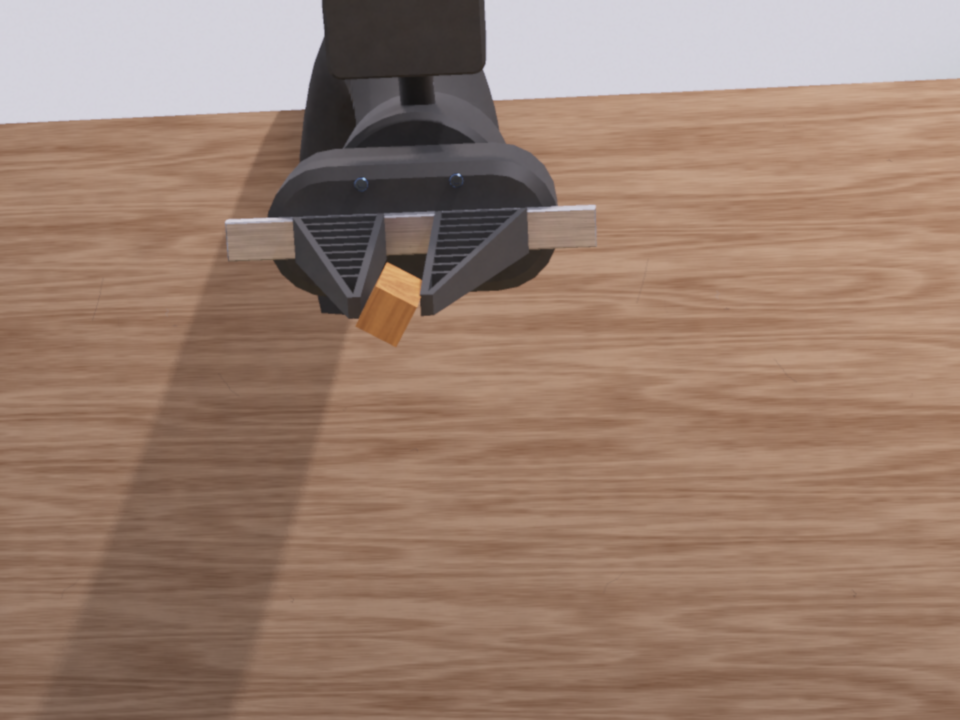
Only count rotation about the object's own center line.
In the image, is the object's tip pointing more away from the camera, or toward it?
Toward

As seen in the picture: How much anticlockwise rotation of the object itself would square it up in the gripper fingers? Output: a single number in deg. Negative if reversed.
30
